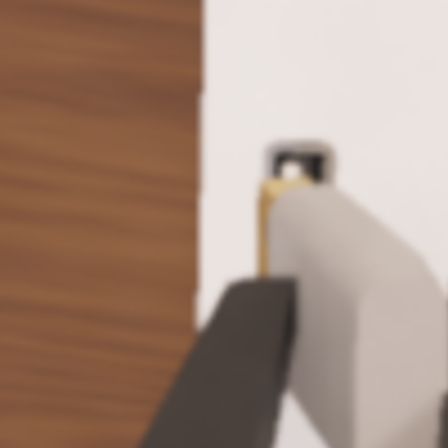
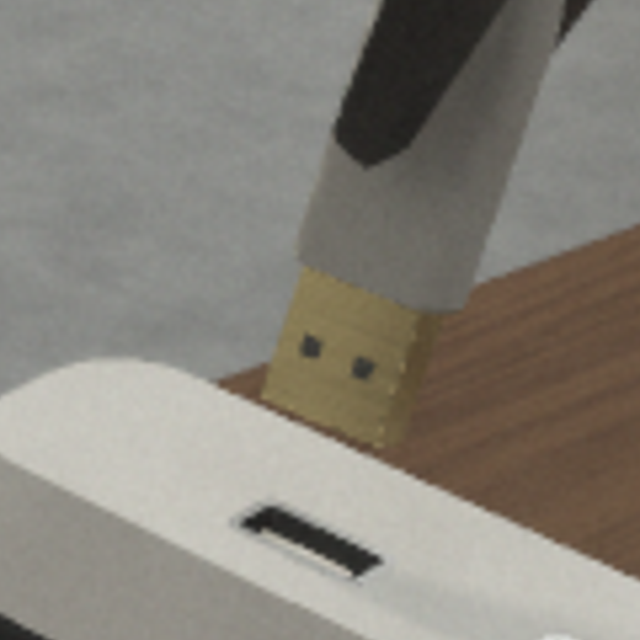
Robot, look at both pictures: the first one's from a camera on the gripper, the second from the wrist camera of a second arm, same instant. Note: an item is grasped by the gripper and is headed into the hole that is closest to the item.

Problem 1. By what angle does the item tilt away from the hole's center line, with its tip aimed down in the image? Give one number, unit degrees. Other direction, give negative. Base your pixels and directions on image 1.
1
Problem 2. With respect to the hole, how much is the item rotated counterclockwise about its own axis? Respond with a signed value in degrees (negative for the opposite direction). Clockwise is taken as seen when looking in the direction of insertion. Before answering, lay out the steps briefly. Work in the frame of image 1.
Across its tip, its midline runs from [255, 250] to [306, 246]
Matched to the hole, that would run from [255, 250] to [306, 246]
So it's rolled about 0°
Answer: 0
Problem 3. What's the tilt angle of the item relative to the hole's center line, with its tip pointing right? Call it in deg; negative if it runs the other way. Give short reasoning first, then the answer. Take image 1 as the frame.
Tip at [280, 248]
30 mm back along its center line: [363, 339]
If it were straight, that would be at [220, 351]
The difference has a component of 138.9 px right
At about 14.07 px/mm, that's 138.9 / 14.07 = 9.9 mm
Its rear end leans asin(9.9 / 30) = 19° that way, so its tip points left
Answer: -19
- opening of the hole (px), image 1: [298, 219]
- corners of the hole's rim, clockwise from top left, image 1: [273, 150], [326, 151], [323, 287], [270, 287]
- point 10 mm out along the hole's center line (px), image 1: [283, 244]
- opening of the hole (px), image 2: [311, 542]
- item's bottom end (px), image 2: [329, 422]
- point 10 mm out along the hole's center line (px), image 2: [327, 440]
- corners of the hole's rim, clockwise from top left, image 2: [236, 524], [271, 504], [387, 560], [353, 580]
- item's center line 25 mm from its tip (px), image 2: [426, 133]
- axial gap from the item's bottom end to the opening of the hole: 11.7 mm
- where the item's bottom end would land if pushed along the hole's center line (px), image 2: [310, 541]
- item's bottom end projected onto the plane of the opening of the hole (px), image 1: [298, 218]
